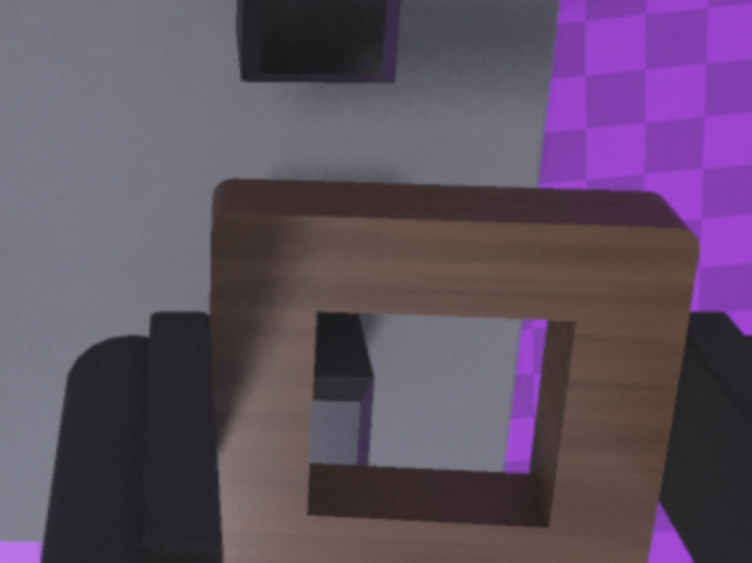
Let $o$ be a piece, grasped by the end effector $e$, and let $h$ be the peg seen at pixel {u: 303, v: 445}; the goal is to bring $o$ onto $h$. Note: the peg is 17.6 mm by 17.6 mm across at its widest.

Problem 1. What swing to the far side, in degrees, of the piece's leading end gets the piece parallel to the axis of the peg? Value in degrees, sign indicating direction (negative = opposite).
-1.1
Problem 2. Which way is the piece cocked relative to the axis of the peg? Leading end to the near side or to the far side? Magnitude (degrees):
1.1° to the far side
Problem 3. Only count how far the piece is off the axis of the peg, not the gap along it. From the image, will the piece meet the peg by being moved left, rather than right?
Yes
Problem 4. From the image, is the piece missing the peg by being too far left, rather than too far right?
No
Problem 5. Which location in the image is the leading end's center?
[422, 373]
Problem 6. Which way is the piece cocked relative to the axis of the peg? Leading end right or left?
right
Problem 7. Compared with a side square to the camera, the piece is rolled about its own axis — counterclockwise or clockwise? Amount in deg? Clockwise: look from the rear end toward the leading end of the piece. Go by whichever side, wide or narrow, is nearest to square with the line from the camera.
16.9° clockwise
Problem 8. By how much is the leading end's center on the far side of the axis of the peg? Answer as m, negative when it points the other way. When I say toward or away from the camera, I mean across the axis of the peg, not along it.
-0.0217
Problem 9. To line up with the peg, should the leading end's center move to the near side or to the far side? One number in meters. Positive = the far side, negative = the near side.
+0.0217
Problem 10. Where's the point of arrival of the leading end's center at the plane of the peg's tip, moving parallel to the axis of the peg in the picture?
[392, 279]
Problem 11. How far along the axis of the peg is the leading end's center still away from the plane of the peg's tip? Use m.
0.0155 m
